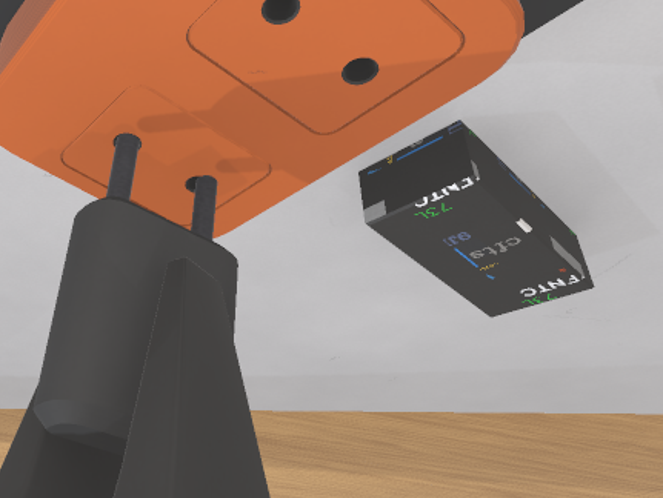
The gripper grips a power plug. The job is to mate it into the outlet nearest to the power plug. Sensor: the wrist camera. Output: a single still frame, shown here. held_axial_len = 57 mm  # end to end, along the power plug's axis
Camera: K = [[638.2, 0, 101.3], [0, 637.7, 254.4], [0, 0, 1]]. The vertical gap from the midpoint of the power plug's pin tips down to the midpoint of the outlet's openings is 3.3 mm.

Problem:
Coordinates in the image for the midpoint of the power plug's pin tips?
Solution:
[168, 160]

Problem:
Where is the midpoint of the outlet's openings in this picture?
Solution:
[164, 164]

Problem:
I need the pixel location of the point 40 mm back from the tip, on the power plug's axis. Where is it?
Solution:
[143, 347]

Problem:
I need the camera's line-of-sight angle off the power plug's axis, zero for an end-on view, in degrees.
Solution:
51 degrees

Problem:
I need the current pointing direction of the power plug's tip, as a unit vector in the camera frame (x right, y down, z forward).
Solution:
[0.16, -0.85, 0.50]

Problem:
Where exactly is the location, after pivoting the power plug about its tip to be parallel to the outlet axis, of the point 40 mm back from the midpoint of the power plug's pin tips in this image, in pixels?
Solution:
[153, 344]

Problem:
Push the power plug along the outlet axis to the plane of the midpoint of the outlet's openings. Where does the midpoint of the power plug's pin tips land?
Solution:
[169, 147]

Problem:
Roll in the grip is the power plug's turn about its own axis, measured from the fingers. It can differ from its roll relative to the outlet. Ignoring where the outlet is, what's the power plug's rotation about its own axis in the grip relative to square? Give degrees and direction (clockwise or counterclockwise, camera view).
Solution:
15° counterclockwise

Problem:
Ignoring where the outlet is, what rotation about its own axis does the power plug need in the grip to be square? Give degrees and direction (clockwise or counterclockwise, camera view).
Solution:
15° clockwise

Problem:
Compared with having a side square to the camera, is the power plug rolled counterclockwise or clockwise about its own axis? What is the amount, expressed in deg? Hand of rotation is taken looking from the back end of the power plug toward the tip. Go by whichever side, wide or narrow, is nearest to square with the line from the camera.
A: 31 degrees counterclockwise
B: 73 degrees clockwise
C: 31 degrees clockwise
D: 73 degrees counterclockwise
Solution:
C

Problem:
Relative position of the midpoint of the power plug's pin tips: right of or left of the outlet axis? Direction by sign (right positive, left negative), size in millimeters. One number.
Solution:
1

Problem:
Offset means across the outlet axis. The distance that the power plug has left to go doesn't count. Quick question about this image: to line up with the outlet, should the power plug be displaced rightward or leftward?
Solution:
It should be displaced leftward.

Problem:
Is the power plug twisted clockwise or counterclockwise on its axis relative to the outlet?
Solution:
Counterclockwise

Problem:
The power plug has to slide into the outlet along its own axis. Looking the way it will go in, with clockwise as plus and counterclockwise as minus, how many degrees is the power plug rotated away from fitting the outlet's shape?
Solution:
-4°

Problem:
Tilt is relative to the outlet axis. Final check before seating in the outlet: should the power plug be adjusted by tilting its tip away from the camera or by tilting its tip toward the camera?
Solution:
It should be adjusted by tilting its tip 3° away from the camera.

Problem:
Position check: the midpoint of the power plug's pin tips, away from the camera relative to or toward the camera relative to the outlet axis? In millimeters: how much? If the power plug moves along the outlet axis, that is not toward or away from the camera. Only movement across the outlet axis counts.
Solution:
Toward, 5 mm

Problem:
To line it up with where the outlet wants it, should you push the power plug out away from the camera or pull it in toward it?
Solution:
Push out
